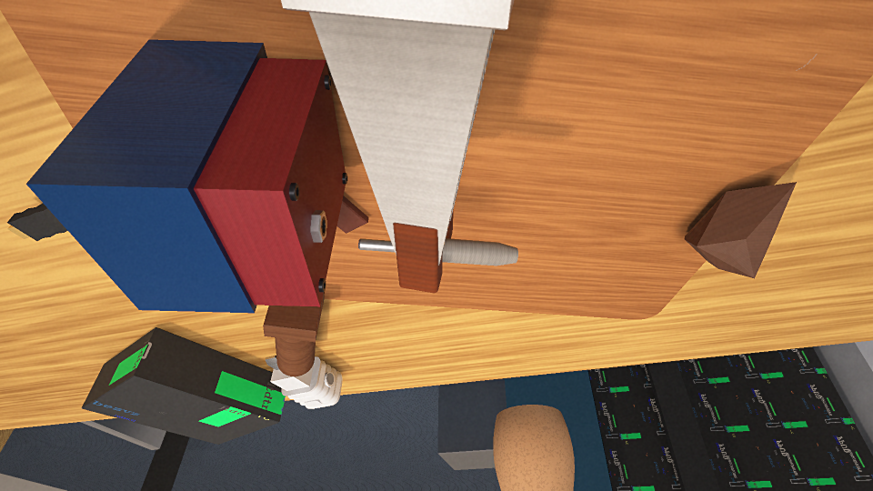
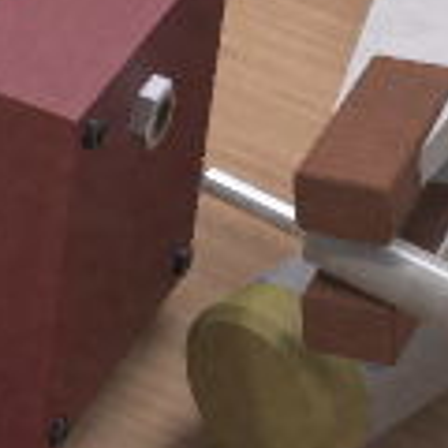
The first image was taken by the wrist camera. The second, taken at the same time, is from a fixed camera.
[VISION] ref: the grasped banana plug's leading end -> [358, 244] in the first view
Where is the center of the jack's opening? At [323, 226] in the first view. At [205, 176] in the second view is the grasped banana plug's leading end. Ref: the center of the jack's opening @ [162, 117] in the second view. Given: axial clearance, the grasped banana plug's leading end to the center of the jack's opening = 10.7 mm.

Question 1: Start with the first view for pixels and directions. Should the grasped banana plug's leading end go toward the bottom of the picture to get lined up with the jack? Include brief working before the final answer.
Leading end at [358, 244], jack at [323, 226]
Gap along the axis ≈ 10.7 mm
Pushed straight in, it lands at [328, 243]
Its miss has a component of 16.8 px toward the bottom of the picture
Scale that way ≈ 2.92 px/mm
Offset = 16.8 / 2.92 = 5.8 mm
=> No
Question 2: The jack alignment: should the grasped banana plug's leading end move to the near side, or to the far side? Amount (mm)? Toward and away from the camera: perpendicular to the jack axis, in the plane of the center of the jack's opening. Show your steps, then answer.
The first view: leading end at [358, 244], jack at [323, 226]
The second view: leading end at [205, 176], jack at [162, 117]
Let g be the gap along the axis, d the offset away from the first view's camera, and s the offset downward in the first view
s ≈ 5.7 mm
In the first view it looks 12.0 mm out along the axis: 0.97 g + 0.23 d = 12.0
In the second view it looks 5.9 mm across the axis (down is positive): 0.98 d - 0.19 s = 5.9
Solving: g = 10.7 mm, d = 7.1 mm
=> Near side, 7.1 mm
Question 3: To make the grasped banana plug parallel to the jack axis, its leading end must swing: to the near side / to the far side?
Far side
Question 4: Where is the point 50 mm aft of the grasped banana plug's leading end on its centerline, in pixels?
[497, 254]
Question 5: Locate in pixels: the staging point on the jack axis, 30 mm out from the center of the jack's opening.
[413, 228]
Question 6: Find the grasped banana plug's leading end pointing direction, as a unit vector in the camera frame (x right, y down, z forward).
[-0.99, -0.07, -0.12]
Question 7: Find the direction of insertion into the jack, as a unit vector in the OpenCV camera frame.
[-1.00, -0.03, -0.01]
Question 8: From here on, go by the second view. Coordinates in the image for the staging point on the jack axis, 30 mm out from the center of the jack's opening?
[357, 187]
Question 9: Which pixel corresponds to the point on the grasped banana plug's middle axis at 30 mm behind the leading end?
[394, 270]
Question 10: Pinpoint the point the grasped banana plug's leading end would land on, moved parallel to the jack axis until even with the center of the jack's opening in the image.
[136, 151]
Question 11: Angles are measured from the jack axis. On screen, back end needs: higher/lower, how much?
Higher, 6°
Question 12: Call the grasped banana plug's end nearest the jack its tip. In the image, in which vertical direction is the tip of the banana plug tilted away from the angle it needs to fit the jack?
Up
